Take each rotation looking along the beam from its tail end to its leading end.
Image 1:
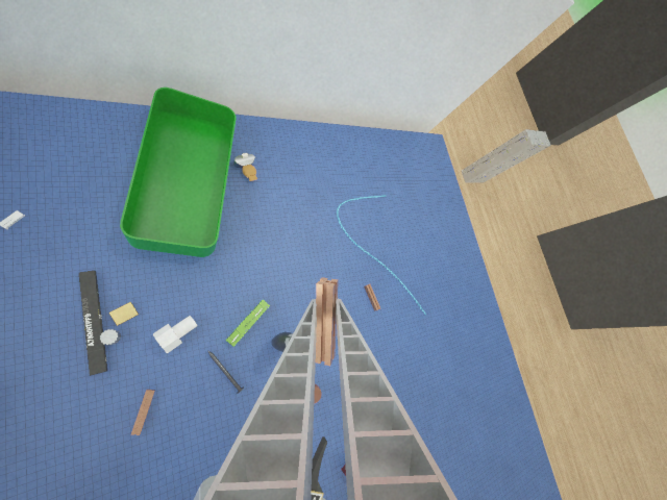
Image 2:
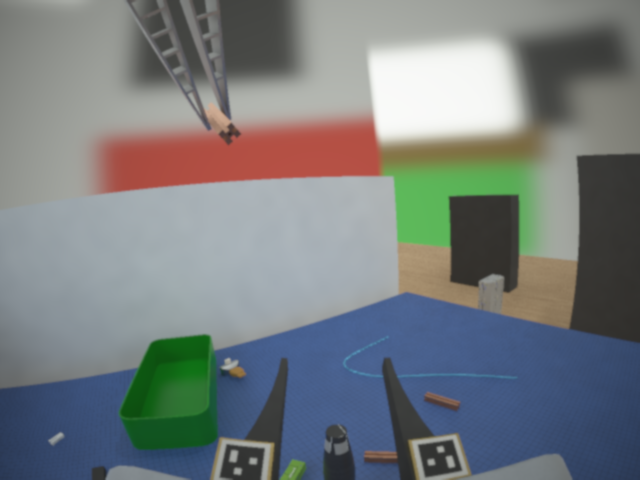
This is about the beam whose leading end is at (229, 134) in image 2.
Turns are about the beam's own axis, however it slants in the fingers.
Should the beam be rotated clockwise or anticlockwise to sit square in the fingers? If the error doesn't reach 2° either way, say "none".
Anticlockwise
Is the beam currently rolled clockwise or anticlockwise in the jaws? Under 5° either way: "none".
Clockwise
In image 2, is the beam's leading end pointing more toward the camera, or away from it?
Toward
